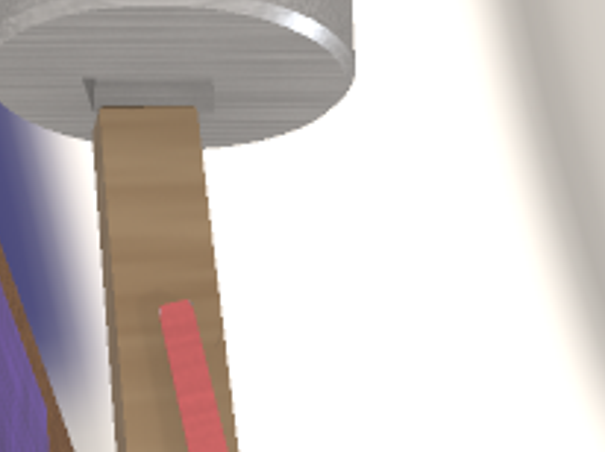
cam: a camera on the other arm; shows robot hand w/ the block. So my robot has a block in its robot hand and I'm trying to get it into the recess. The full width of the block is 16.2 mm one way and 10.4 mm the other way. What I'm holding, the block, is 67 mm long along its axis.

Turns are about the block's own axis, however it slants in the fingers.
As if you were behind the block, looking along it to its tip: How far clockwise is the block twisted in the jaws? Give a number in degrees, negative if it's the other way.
13
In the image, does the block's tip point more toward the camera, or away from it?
Away
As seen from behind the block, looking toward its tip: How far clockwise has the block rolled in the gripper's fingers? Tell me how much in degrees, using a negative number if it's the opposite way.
13
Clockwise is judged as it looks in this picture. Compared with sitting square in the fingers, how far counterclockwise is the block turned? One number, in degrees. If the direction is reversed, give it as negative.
-13
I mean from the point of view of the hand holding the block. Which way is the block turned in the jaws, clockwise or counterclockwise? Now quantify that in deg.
13° clockwise
